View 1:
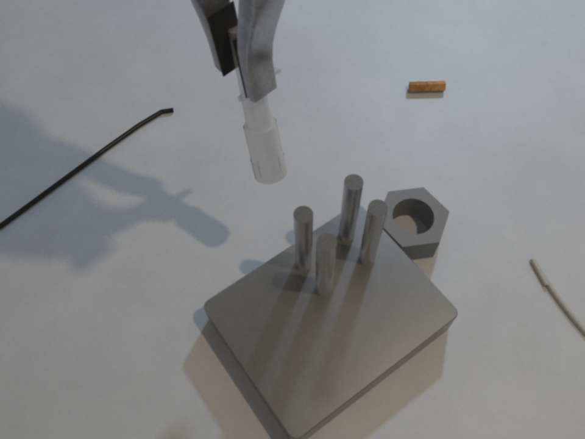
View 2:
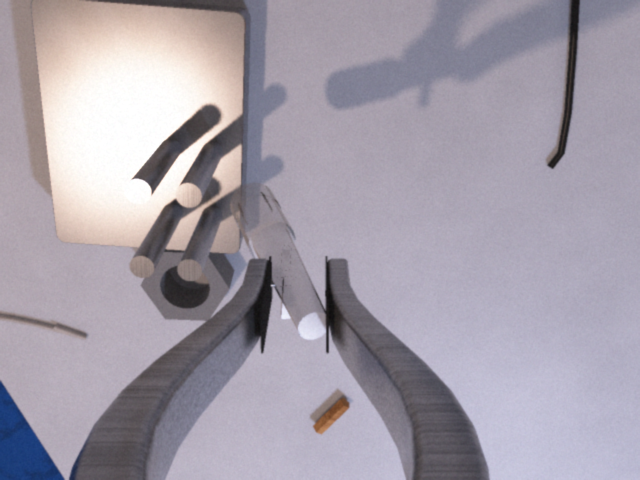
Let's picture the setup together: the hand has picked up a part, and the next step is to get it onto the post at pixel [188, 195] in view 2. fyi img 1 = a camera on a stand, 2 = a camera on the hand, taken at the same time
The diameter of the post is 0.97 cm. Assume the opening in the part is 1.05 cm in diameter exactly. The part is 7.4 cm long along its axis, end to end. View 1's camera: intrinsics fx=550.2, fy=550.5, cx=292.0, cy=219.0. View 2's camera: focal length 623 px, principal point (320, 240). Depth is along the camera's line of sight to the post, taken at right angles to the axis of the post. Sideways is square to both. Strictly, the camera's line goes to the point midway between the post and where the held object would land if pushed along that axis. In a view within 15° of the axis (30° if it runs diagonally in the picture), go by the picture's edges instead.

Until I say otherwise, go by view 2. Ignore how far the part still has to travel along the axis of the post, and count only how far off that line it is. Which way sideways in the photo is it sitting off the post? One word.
right
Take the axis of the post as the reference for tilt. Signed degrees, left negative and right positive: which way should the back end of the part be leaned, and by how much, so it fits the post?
-19°
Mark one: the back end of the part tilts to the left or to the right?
right
